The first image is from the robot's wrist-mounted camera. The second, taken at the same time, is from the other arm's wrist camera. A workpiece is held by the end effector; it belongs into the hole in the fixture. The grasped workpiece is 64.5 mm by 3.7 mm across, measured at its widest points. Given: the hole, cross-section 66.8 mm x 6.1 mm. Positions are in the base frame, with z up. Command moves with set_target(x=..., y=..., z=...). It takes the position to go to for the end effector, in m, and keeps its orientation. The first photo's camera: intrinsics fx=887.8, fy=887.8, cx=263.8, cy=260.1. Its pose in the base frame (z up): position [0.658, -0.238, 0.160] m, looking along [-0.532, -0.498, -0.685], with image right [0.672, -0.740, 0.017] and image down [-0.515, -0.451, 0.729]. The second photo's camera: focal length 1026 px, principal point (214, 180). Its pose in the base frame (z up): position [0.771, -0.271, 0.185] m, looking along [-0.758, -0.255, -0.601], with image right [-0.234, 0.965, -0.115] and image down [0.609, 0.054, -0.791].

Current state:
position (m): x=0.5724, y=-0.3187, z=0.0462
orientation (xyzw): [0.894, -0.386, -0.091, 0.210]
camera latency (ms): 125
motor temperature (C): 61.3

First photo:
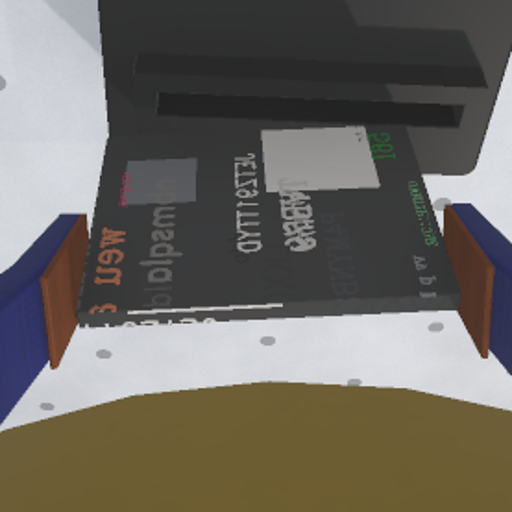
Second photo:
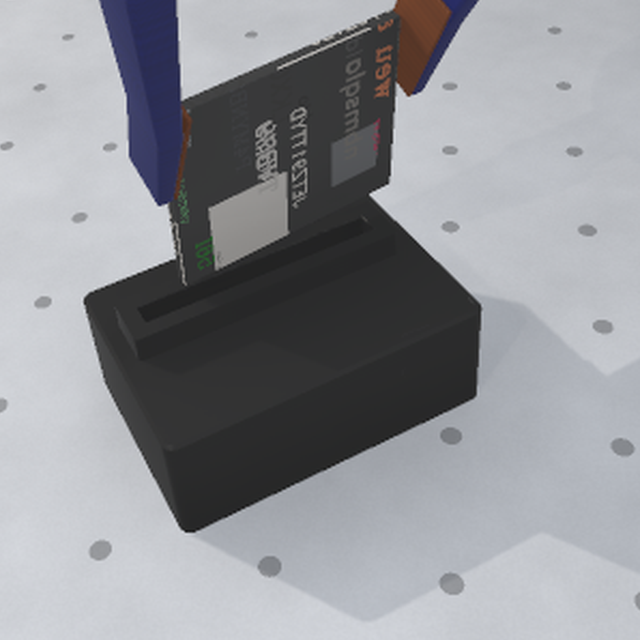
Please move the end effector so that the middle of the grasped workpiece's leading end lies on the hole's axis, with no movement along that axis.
set_target(x=0.5830, y=-0.3249, z=0.0462)
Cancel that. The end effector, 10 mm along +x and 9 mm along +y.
set_target(x=0.5824, y=-0.3097, z=0.0462)
